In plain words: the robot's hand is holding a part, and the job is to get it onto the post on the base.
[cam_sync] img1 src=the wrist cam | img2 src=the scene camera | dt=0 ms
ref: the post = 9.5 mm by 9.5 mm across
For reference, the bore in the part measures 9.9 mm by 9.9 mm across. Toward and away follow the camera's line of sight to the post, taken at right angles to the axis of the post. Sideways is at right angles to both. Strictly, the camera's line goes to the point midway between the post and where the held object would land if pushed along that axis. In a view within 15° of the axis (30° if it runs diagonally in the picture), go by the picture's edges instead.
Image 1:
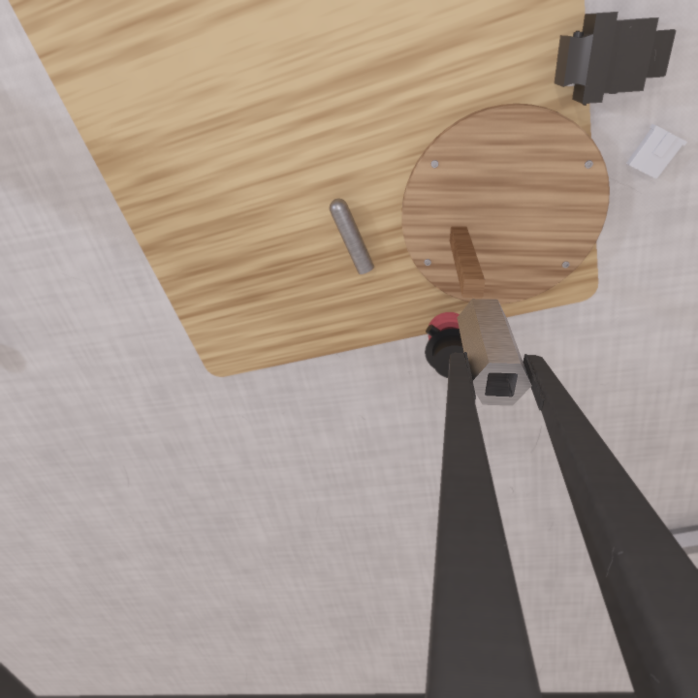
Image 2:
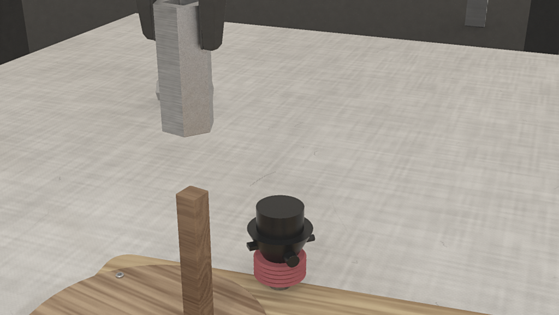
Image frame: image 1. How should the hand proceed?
It's lined up and straight, so slide it straight on.
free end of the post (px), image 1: [473, 288]
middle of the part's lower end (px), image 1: [481, 317]
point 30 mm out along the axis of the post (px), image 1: [482, 320]
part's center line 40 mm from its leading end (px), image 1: [497, 372]
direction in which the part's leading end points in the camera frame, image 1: [0.08, -0.54, 0.84]
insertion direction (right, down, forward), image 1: [0.08, -0.54, 0.84]
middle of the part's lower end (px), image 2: [188, 127]
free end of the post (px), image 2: [192, 192]
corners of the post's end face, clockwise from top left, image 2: [174, 194], [190, 185], [209, 191], [194, 200]
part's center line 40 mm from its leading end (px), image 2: [182, 21]
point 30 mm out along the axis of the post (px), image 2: [188, 121]
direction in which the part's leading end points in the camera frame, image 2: [0.00, 0.91, 0.41]
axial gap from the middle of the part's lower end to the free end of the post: 27.8 mm
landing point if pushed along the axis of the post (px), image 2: [192, 192]
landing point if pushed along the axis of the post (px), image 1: [473, 288]
